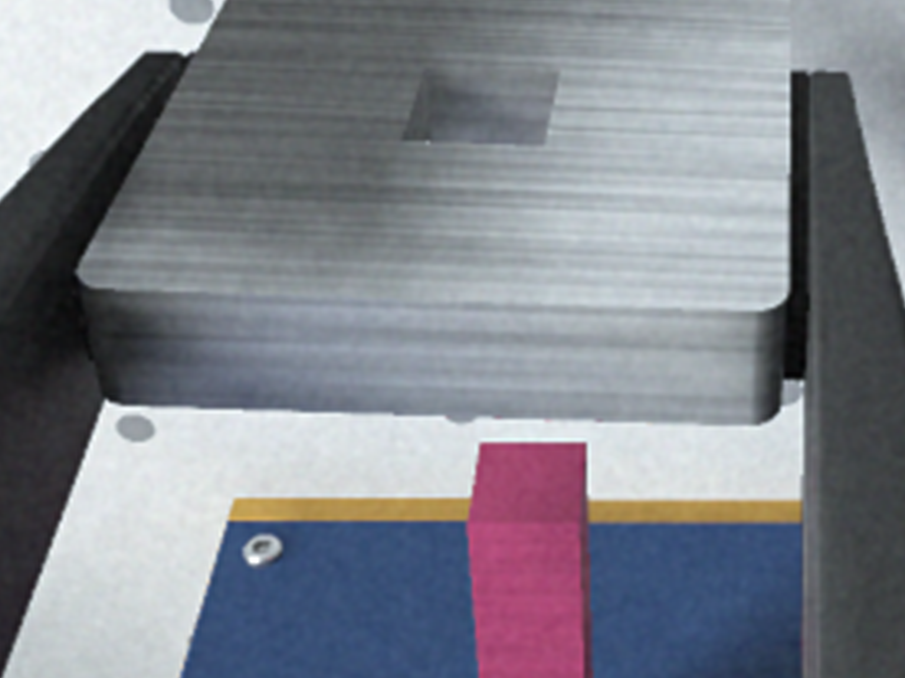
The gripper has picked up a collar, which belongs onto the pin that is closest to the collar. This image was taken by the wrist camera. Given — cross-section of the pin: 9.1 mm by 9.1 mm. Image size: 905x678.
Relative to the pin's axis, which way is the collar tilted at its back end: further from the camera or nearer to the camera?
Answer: Further
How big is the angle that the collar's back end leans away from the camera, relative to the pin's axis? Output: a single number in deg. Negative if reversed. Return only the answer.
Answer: 2
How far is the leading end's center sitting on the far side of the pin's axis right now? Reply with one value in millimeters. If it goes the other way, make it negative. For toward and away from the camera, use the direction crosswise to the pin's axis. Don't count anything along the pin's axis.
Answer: -5
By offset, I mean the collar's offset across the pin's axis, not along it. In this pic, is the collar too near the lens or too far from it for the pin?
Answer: Too near
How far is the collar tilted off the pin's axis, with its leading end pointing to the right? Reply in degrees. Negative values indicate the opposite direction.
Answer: -1
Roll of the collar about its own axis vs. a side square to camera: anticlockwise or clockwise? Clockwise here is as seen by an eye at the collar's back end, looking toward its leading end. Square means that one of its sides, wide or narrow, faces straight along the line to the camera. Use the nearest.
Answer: Clockwise
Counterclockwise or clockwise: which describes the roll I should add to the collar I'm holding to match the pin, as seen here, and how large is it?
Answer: Counterclockwise, 2°.
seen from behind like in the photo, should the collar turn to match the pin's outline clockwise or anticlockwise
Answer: anticlockwise
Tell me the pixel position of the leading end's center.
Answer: (488, 214)
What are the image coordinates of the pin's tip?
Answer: (528, 480)
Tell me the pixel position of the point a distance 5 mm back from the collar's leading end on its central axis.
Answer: (486, 157)
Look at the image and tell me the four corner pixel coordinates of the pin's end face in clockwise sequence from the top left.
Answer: (479, 441), (586, 441), (579, 522), (467, 522)
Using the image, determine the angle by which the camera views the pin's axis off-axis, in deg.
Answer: 44°
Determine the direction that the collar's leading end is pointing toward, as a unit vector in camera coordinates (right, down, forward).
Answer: [-0.05, 0.86, 0.51]
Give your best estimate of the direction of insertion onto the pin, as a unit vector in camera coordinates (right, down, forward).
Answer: [-0.05, 0.85, 0.53]
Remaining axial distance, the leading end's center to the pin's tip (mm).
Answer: 32 mm
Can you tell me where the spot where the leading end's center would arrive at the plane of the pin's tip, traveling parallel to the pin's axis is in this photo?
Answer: (508, 529)
